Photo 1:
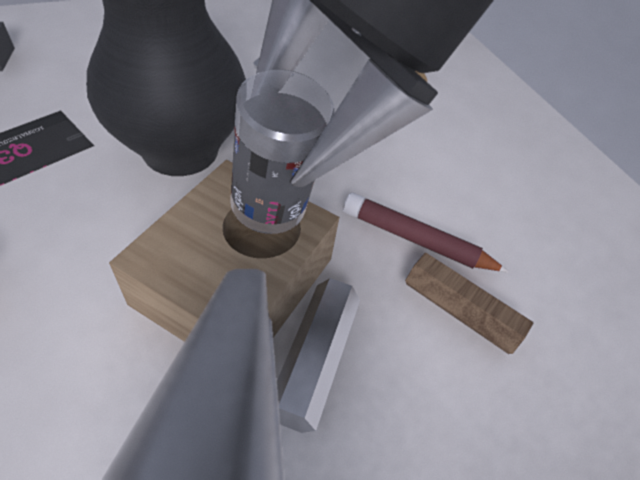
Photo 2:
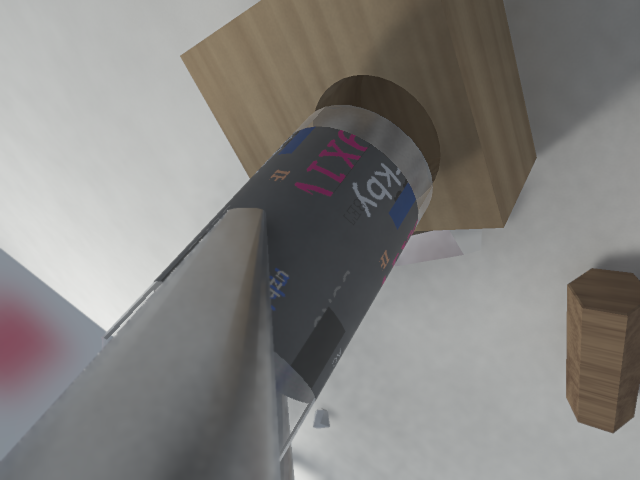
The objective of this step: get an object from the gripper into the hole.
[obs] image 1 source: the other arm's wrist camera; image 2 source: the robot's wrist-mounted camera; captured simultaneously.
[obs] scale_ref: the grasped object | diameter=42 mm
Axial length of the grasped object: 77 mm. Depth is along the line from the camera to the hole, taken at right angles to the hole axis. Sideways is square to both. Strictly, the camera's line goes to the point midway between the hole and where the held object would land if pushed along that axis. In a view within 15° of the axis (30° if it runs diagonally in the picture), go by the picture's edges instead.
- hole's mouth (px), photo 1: (262, 226)
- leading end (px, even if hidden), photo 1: (268, 203)
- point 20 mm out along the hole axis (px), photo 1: (262, 203)
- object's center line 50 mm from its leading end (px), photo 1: (279, 143)
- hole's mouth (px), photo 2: (371, 146)
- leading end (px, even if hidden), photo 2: (364, 166)
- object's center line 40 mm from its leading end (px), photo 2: (287, 271)
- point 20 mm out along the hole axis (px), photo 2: (339, 178)
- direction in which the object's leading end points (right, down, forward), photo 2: [0.52, -0.71, 0.48]
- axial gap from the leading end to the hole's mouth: 15 mm
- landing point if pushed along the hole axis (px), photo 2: (387, 143)
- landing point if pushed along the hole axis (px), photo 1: (268, 220)

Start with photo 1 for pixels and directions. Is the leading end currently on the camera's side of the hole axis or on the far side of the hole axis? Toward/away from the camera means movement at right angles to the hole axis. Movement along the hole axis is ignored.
far side

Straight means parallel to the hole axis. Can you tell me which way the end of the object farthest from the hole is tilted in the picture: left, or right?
Right

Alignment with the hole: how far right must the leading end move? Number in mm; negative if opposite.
-3

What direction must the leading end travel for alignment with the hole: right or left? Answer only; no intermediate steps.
left

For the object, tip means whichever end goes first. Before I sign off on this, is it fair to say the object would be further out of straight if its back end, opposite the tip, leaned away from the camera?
No

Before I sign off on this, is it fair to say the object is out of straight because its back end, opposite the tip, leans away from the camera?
No
